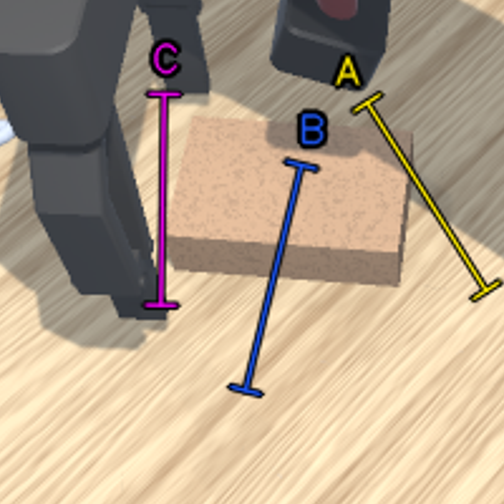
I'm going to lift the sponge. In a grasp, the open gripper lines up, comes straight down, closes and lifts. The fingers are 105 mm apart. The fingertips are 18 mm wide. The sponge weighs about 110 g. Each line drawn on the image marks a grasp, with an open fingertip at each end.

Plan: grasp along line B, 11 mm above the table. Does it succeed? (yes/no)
no
